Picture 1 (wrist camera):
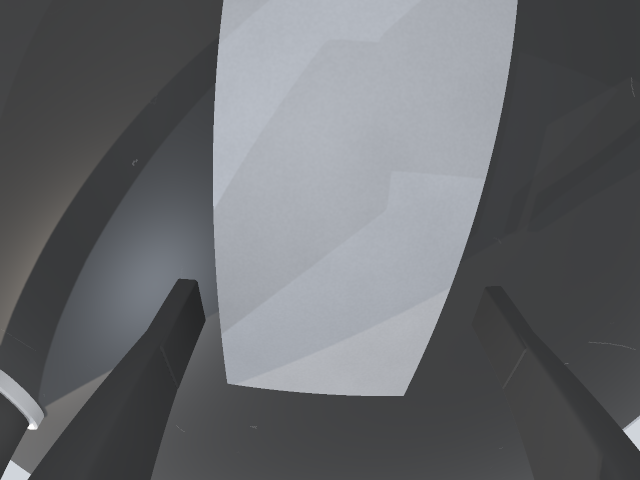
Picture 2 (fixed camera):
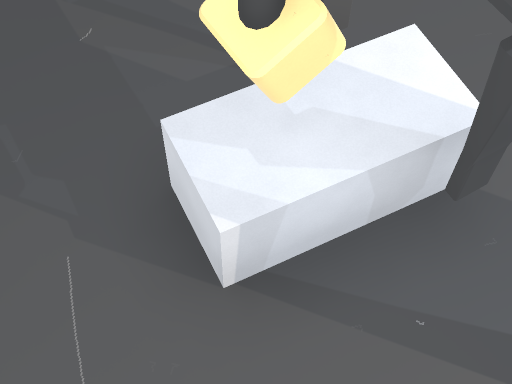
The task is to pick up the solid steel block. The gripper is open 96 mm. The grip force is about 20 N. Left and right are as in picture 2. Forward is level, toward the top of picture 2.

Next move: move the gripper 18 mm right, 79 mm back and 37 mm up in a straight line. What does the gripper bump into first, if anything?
The solid steel block
